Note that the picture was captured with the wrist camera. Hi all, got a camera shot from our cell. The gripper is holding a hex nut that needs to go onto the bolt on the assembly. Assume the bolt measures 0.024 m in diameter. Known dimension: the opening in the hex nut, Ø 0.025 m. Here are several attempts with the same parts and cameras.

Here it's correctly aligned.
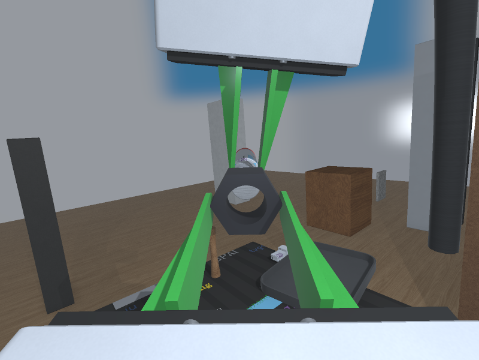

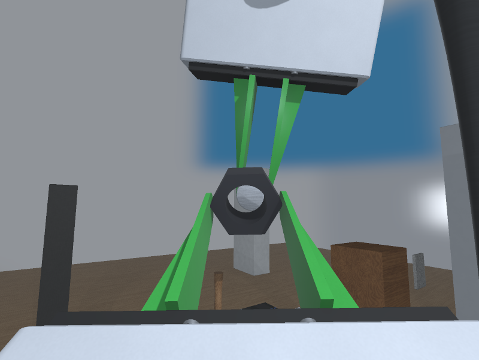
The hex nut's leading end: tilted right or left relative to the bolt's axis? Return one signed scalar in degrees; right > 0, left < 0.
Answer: -5.7

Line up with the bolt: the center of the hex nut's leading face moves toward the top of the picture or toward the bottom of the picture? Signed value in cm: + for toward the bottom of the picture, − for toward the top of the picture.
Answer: 0.00

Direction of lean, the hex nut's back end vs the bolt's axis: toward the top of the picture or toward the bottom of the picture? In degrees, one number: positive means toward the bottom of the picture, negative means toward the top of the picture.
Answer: +16.5
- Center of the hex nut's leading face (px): x=245, y=195
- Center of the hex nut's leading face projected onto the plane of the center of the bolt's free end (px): x=247, y=194
